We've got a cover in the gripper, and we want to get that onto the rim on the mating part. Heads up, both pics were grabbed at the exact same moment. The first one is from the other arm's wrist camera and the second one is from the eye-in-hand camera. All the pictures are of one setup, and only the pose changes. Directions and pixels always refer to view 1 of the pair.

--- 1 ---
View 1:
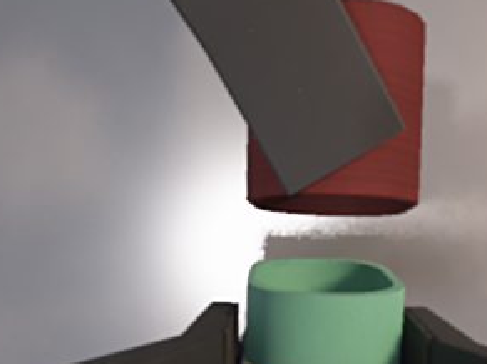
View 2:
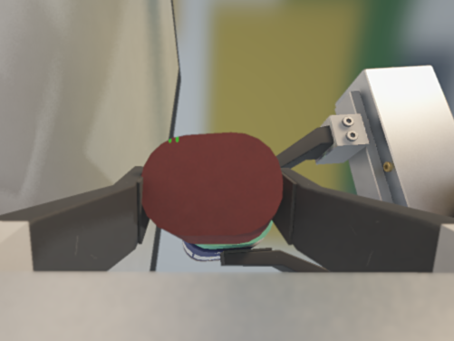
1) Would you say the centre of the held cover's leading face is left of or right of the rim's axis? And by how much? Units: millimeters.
1.0 mm right

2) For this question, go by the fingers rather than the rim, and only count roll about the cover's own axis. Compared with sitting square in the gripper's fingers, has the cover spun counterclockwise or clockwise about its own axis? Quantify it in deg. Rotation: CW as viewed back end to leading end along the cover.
0 degrees

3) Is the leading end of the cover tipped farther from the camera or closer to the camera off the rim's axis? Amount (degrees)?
9 degrees closer

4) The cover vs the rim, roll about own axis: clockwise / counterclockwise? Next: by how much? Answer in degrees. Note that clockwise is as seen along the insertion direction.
4 degrees clockwise

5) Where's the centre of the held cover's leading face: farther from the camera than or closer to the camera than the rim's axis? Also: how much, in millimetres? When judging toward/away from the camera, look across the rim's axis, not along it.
6.0 mm farther
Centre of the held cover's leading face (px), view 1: (329, 208)
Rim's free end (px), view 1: (321, 273)
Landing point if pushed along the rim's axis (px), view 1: (326, 268)

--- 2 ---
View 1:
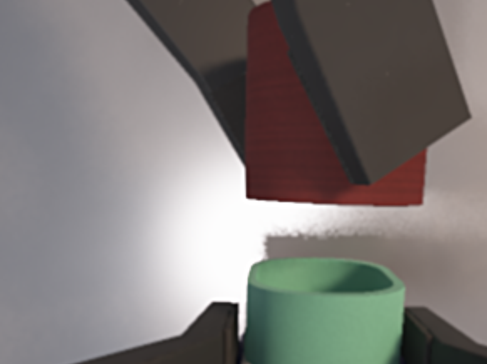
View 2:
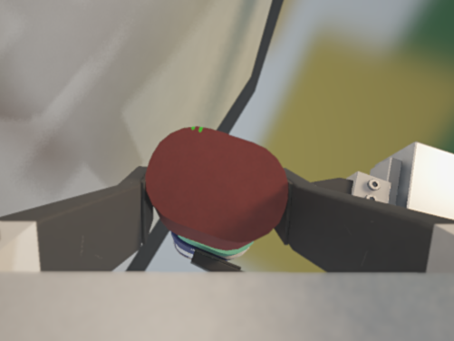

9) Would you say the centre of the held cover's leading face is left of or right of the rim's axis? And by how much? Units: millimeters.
0.5 mm right

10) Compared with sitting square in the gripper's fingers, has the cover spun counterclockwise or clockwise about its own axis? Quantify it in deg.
19 degrees clockwise

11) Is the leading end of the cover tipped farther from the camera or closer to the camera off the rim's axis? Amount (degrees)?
1 degree closer

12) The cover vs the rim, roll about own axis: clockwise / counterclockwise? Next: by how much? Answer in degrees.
2 degrees counterclockwise

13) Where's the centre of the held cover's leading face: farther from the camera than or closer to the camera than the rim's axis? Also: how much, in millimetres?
4.1 mm farther
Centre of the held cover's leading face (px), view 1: (327, 200)
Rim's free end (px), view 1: (321, 273)
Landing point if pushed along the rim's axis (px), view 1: (324, 269)
